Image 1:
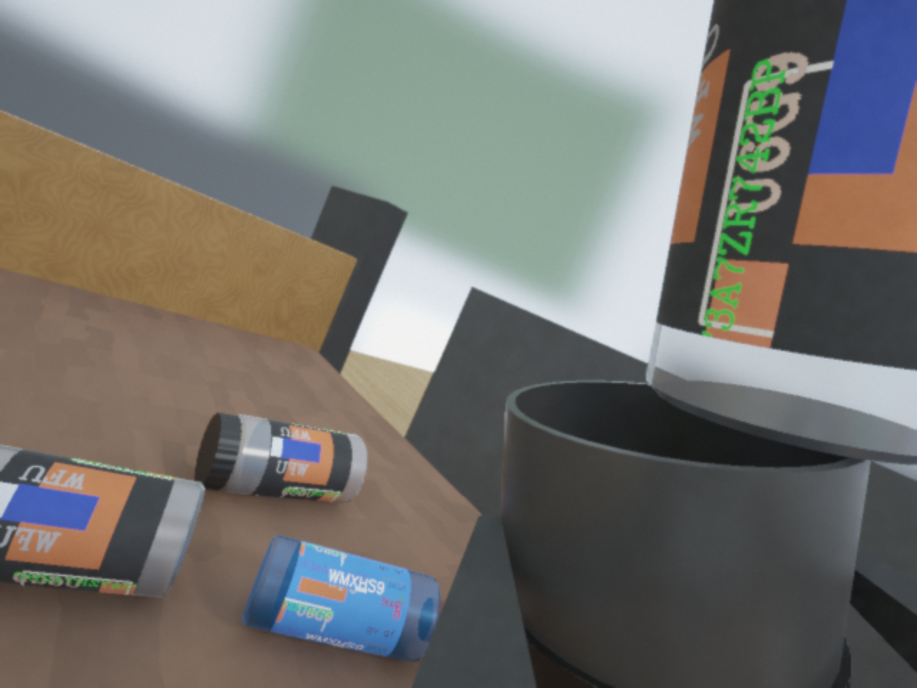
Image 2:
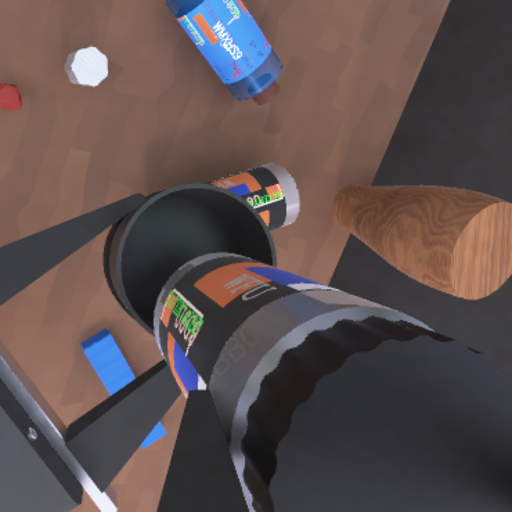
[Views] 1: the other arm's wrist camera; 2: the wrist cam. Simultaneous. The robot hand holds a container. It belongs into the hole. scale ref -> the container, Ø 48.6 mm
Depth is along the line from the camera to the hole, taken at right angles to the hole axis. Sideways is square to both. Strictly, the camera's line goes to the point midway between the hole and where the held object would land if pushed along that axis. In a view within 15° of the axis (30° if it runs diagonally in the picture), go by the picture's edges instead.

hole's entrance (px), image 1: (665, 411)
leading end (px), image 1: (786, 412)
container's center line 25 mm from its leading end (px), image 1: (818, 273)
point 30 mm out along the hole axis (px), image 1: (680, 252)
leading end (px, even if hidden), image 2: (218, 318)
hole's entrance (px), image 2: (198, 265)
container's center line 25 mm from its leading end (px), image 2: (242, 338)
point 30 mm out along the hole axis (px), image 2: (224, 271)
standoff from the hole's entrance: 2.0 mm
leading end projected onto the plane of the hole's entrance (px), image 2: (216, 317)
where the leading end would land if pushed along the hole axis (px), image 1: (784, 423)

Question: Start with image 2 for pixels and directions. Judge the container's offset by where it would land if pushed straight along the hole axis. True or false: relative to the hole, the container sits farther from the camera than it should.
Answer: True

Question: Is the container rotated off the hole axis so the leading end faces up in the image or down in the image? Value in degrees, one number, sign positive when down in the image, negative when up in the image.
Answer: -5

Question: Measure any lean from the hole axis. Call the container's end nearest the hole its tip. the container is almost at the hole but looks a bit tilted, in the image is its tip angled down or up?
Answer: its tip is angled up.

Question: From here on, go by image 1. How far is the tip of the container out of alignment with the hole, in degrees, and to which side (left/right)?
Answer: 5 degrees, left

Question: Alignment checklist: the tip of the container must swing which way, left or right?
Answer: right
